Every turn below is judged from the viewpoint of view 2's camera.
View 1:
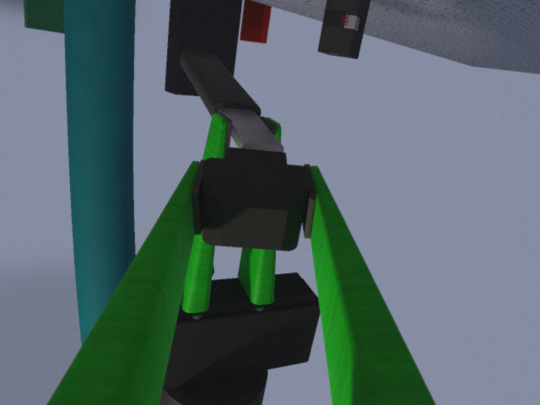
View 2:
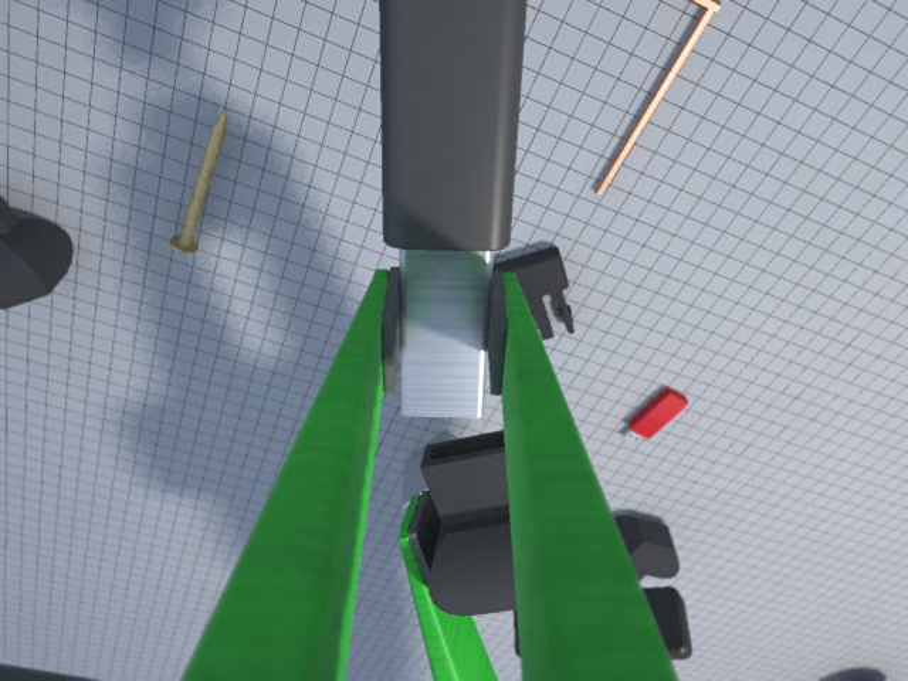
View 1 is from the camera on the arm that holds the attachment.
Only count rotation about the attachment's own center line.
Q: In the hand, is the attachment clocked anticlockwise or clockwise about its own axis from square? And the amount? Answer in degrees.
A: anticlockwise, 3°
